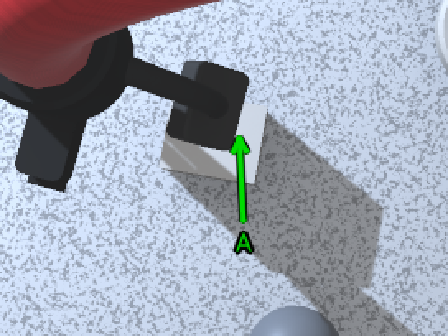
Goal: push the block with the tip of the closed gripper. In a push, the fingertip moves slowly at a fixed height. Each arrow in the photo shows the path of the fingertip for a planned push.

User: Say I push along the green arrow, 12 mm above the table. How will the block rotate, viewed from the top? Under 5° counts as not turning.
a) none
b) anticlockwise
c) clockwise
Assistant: b
